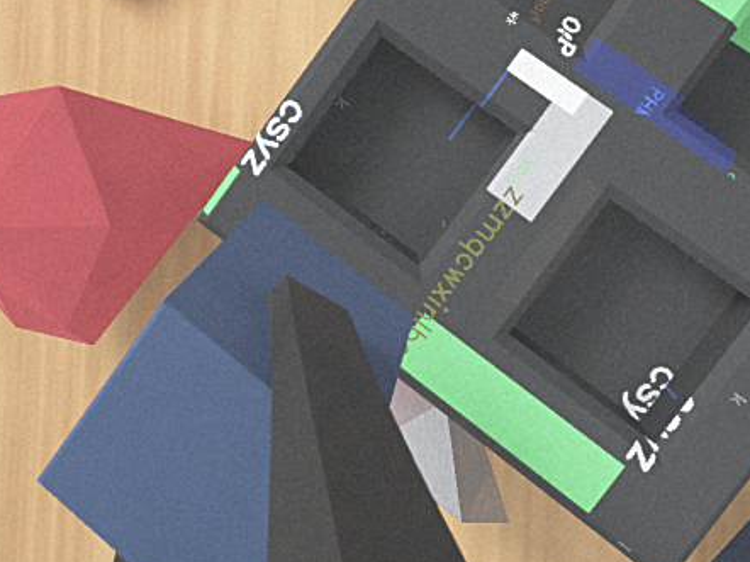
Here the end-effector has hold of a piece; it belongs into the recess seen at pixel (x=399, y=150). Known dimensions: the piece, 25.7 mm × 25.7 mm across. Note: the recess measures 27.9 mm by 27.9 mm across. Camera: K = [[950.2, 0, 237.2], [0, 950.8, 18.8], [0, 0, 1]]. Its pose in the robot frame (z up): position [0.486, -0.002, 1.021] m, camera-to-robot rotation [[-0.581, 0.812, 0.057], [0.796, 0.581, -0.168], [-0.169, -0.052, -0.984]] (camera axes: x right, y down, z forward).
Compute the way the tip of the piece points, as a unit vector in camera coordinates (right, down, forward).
[0.28, -0.07, 0.96]
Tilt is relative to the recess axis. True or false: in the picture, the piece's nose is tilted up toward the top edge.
True
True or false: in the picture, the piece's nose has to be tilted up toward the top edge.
False
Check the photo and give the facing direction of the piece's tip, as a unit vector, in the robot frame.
[-0.16, 0.02, -0.99]
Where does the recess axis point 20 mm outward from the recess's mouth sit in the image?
(399, 162)
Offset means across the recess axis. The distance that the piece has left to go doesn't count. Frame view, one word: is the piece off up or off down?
down
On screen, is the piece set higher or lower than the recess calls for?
lower
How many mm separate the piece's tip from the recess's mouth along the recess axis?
Can't tell exactly from nearly end-on: roughly 21 to 39 mm. A side view would help.
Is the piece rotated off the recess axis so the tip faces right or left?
Right
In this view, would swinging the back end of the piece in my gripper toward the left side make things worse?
Yes
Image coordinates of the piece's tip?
(287, 324)
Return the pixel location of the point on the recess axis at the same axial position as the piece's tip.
(399, 167)
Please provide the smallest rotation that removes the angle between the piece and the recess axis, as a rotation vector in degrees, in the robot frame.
[-1, -9, 0]
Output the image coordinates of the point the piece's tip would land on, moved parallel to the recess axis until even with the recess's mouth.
(306, 282)
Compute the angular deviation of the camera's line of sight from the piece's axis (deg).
25 degrees
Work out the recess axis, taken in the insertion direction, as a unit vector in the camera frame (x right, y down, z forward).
[0.17, 0.05, 0.98]
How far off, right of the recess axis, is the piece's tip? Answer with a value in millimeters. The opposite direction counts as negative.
-16
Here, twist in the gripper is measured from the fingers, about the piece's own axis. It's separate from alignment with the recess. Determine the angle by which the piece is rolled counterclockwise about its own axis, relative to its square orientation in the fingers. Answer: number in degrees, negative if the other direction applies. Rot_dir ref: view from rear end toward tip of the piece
0
